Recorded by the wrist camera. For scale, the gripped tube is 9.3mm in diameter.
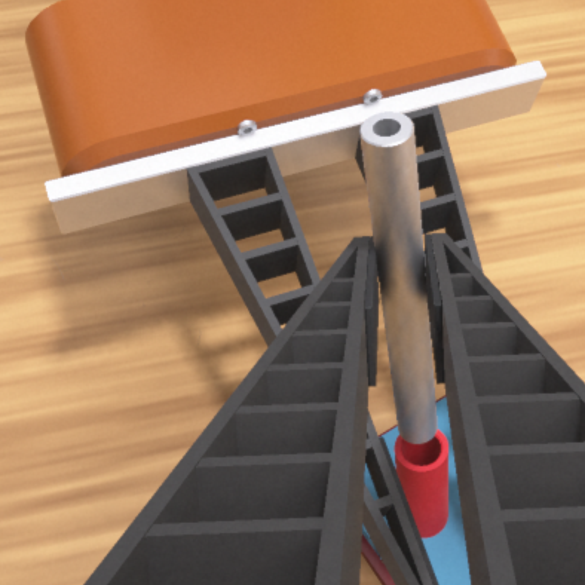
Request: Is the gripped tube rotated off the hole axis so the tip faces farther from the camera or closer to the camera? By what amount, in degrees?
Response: 0°
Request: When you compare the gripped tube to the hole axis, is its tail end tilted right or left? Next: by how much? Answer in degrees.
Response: Left, 2°
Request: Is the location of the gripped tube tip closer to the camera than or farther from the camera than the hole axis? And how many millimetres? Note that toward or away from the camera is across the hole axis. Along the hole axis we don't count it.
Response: 0.0 mm
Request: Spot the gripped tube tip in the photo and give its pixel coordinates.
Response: (417, 426)
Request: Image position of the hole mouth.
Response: (421, 447)
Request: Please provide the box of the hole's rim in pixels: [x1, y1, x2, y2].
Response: [401, 430, 441, 464]
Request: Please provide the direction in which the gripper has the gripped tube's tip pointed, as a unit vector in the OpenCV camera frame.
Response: [0.08, 0.72, 0.69]
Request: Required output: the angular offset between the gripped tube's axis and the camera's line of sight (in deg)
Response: 33°
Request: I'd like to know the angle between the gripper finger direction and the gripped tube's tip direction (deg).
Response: 59°
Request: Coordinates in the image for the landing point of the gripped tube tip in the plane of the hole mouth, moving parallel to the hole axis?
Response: (418, 447)
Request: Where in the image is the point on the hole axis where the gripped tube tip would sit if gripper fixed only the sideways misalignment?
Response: (420, 426)
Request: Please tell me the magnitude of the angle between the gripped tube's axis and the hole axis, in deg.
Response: 2°
